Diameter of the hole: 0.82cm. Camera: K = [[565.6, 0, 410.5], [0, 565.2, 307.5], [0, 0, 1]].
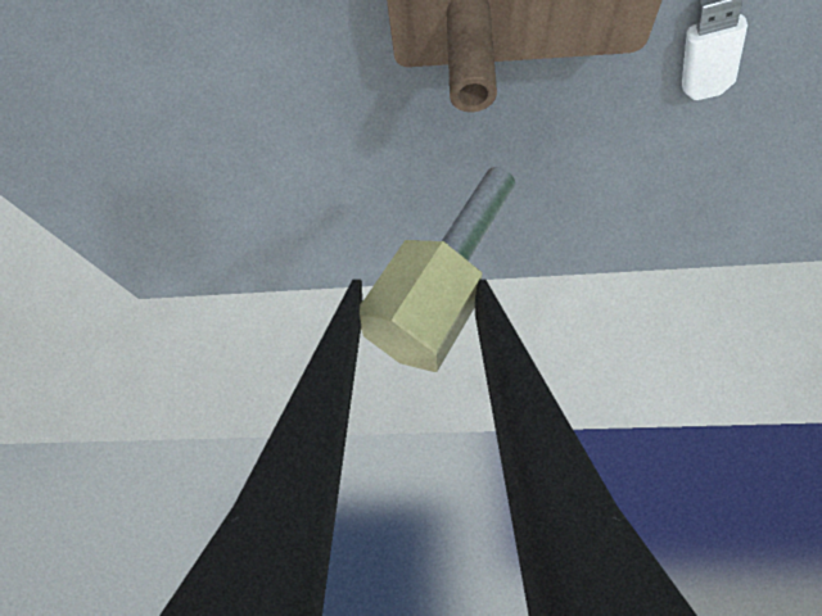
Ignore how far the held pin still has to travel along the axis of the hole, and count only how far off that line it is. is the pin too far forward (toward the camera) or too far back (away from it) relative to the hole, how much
too far forward, 2.4 mm
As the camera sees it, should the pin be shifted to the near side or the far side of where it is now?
the far side
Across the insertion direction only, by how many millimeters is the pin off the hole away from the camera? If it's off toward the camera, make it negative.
-2.4 mm
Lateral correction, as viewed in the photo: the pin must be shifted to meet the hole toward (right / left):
Left
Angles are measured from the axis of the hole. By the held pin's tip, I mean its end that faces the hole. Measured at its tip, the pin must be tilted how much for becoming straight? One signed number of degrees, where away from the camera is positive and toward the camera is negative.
-8°
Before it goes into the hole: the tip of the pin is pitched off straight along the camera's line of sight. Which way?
Away from the lens
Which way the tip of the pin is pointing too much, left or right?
It points too much to the right.
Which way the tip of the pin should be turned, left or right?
It should be turned to the left.
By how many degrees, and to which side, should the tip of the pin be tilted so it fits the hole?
29° to the left
